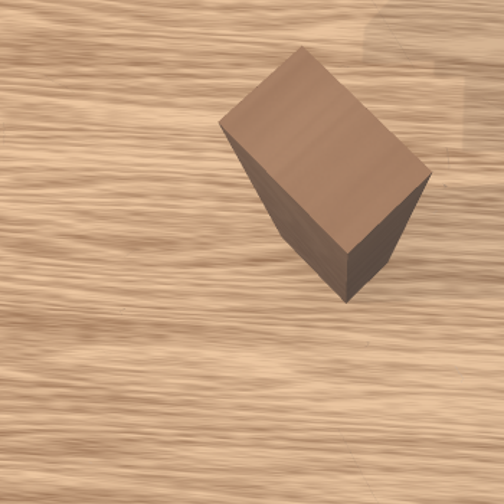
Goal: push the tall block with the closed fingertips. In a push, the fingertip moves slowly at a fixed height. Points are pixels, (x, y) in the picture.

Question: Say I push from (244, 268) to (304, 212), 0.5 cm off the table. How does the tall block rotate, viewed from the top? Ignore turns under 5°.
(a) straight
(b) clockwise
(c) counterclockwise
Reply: b
